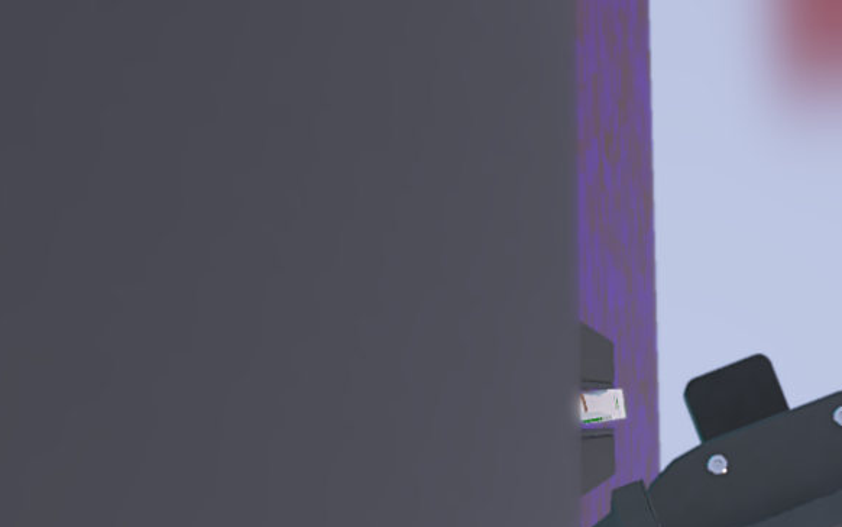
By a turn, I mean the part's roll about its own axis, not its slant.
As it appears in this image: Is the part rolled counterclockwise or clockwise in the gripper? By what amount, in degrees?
9 degrees counterclockwise
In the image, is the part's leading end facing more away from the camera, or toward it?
Away
